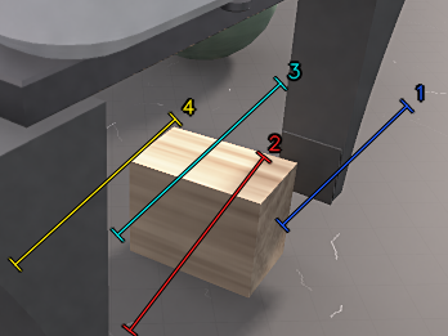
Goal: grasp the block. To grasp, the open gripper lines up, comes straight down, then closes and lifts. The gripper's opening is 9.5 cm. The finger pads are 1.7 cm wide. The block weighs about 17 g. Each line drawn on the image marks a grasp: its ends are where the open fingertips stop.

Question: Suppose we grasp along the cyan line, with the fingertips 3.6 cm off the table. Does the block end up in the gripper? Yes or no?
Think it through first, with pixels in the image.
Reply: Open fingertips: (117, 235) and (280, 83)
Way in: clear.
Between the pads: nothing. They close 0.5 cm short of it.
Answer: No
